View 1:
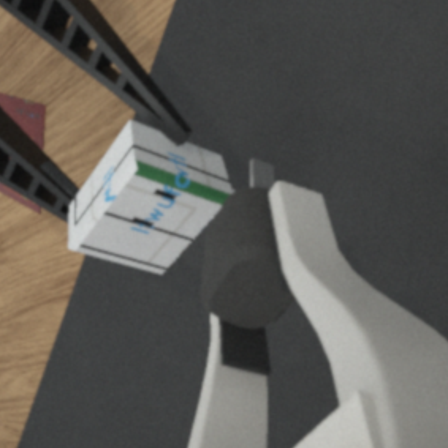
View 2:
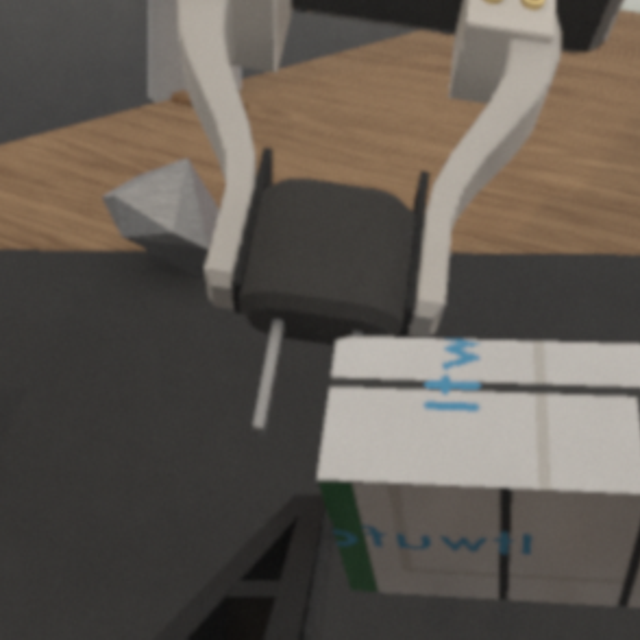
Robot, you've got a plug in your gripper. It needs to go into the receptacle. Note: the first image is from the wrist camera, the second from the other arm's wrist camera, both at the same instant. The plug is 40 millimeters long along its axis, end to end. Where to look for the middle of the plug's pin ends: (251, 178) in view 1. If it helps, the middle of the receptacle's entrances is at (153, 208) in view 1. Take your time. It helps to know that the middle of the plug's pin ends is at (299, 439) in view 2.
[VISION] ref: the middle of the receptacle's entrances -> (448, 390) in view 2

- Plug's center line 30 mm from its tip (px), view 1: (252, 260)
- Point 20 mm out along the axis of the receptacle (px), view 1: (162, 266)
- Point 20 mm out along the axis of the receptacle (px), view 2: (453, 268)
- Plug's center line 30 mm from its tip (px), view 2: (330, 255)
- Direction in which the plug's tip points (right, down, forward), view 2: [-0.12, 0.86, -0.49]
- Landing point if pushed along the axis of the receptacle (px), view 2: (298, 448)
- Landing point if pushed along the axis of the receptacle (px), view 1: (250, 175)

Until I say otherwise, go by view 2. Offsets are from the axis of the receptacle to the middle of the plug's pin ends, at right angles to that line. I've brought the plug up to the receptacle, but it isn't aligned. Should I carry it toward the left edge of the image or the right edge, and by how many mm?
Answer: The right edge, 20.3 mm

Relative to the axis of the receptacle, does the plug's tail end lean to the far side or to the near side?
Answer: Near side

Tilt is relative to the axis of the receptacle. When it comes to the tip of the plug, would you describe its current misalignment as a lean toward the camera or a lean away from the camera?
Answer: Away

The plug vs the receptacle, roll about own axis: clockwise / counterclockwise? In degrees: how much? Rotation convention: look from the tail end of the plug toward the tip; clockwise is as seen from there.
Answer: Counterclockwise, 11 degrees

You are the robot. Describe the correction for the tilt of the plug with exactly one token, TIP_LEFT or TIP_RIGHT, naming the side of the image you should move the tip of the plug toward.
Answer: TIP_RIGHT

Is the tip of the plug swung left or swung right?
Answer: It's swung left.

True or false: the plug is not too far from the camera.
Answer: False

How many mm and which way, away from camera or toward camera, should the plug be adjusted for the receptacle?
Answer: 21.7 mm toward the camera.

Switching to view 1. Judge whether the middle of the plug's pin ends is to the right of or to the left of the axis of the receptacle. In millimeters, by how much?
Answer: Right, 29.5 mm

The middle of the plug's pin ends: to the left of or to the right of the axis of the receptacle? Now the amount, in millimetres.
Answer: Right, 29.5 mm

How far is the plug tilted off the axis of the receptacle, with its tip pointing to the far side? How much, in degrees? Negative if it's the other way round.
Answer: 8

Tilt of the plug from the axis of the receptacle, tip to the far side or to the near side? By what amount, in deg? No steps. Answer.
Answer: Far side, 8 degrees
